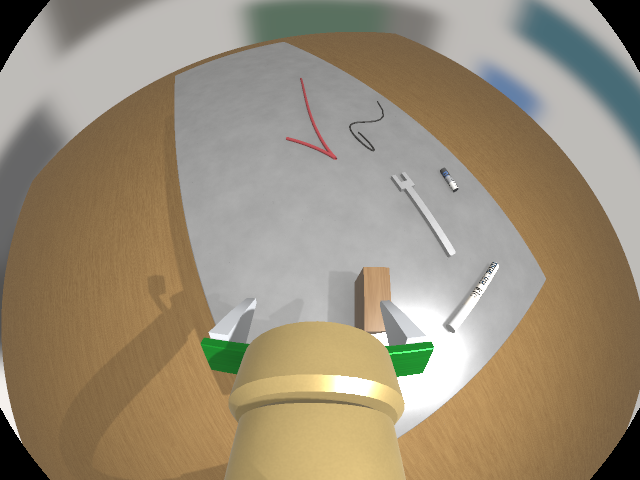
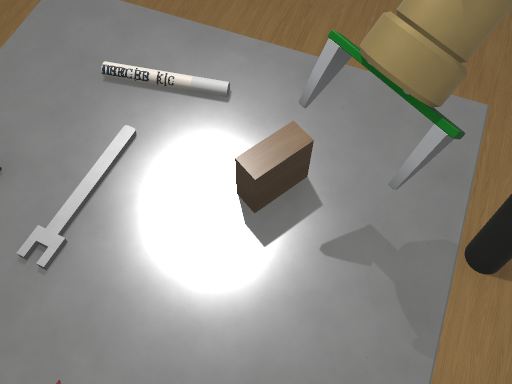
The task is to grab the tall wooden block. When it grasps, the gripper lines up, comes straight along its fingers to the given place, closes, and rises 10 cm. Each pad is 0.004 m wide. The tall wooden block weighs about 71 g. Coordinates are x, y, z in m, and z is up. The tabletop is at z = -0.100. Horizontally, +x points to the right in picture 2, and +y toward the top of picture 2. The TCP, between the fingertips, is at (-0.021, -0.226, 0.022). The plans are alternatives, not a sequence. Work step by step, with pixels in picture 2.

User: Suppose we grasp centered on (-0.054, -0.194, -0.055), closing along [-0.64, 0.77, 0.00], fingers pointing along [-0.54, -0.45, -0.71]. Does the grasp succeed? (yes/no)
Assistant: Open fingertips: (261, 132) and (327, 197)
Their height above the table: 0.045 m
Way in: clear.
The fingers overlap it by 0.027 m from their tips.
Width at the pads: 0.032 m
Once gripped, the pads press on it head-on.
Weight: about 71 g
Center of mass: (273, 167)
The pads can hold that.
Answer: yes

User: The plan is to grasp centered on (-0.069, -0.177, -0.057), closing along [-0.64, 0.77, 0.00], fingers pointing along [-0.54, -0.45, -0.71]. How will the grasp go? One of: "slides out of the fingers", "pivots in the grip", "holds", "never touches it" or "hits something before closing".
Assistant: Open fingertips: (245, 119) and (309, 181)
Their height above the table: 0.043 m
Way in: clear.
The fingers overlap it by 0.030 m from their tips.
Width at the pads: 0.030 m
Once gripped, the pads press on it head-on.
Weight: about 71 g
Center of mass: (273, 167)
The pads can hold that.
Answer: holds

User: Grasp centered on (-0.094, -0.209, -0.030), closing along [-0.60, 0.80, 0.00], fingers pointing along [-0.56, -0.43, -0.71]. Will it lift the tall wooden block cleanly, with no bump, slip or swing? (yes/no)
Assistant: Open fingertips: (218, 128) and (281, 199)
Their height above the table: 0.070 m
Way in: clear.
Between the pads: nothing. They close 0.009 m to the side of it.
Answer: no

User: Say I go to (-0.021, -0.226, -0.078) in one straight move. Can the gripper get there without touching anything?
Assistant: Path of the gripper's tip: (345, 144) to (328, 207)
Height above the table: 0.122 m to 0.022 m
After 0.059 m, a finger hits the tall wooden block at (299, 150).
Answer: No.

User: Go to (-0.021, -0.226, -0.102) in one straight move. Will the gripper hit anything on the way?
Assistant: Path of the gripper's tip: (345, 144) to (325, 219)
Height above the table: 0.122 m to -0.002 m
After 0.060 m, a finger hits the tall wooden block at (299, 150).
Answer: Yes

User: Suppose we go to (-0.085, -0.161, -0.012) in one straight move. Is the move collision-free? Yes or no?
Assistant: Path of the gripper's tip: (345, 144) to (259, 105)
Height above the table: 0.122 m to 0.088 m
Nothing is in the way.
Answer: Yes

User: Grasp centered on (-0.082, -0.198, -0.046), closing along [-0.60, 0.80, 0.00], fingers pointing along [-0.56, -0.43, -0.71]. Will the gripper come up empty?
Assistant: Open fingertips: (232, 128) and (294, 197)
Their height above the table: 0.054 m
Way in: clear.
The fingers overlap it by 0.014 m from their tips.
Width at the pads: 0.028 m
Once gripped, the pads press on it head-on.
Weight: about 71 g
Center of mass: (273, 167)
The pads can hold that.
Answer: No.

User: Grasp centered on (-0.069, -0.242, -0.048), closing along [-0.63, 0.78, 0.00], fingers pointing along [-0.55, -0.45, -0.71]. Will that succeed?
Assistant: Open fingertips: (245, 172) and (313, 245)
Their height above the table: 0.052 m
Way in: a finger hits the tall wooden block at (253, 154).
Answer: No
